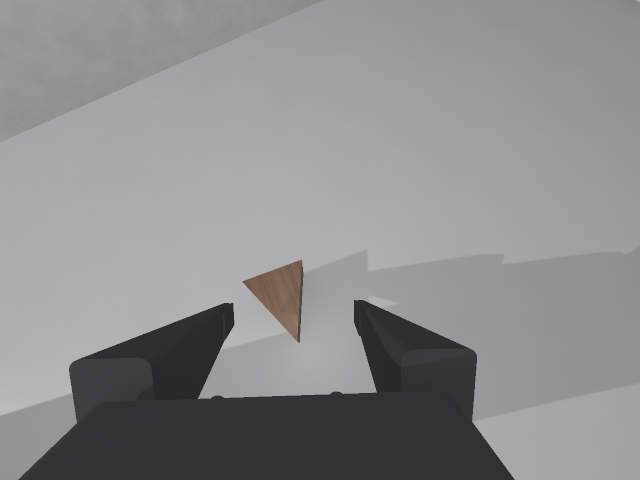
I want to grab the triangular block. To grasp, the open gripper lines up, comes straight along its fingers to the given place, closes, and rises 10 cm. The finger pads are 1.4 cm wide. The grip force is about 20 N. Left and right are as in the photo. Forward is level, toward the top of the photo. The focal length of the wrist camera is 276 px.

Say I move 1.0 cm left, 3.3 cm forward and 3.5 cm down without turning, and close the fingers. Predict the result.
It's held firmly, and lifts cleanly.

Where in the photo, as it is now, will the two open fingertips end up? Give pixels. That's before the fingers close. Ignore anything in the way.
(237, 275) and (332, 273)

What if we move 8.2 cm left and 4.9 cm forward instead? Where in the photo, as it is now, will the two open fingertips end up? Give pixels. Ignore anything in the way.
(116, 236) and (227, 235)
